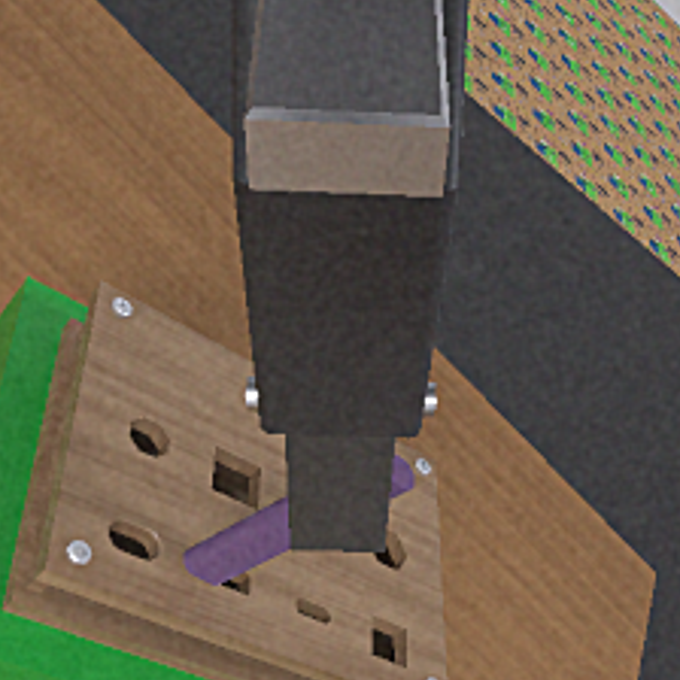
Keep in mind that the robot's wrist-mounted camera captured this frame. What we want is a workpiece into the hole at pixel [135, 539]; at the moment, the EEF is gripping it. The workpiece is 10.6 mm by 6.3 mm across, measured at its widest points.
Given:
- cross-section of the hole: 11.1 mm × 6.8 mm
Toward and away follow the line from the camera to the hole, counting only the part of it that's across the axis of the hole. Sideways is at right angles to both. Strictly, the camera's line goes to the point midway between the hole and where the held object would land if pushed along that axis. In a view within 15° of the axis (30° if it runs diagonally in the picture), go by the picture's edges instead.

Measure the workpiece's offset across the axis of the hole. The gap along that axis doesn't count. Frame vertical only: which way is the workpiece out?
Toward the bottom

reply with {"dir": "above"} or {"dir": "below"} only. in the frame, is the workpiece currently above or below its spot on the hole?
{"dir": "below"}

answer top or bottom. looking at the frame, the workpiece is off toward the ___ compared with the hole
bottom

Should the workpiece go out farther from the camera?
No

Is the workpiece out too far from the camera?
Yes

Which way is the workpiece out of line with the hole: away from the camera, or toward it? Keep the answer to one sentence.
It is out of line away from the camera.

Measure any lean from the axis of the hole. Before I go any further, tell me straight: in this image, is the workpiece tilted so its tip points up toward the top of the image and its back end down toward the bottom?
Yes
